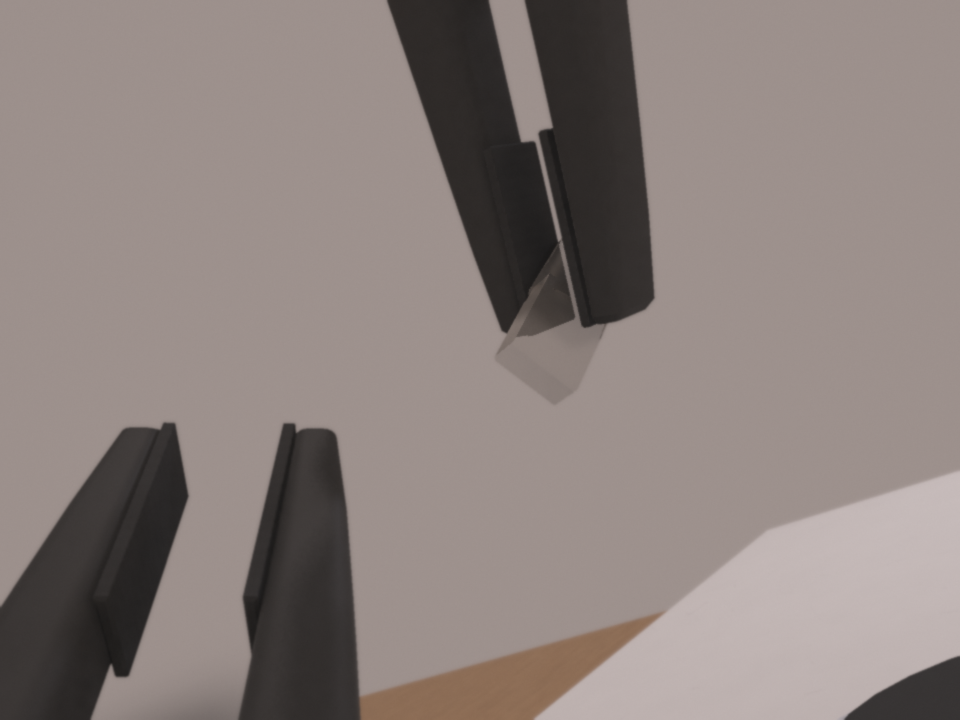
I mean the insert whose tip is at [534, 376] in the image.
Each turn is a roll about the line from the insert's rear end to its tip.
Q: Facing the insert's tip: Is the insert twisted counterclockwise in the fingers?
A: Yes

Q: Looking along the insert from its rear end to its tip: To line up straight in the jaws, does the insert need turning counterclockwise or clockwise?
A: Counterclockwise

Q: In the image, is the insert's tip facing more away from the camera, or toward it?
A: Toward

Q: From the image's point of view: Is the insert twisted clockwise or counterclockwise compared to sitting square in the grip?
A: Counterclockwise

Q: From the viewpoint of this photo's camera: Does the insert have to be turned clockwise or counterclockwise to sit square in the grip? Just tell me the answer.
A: Clockwise
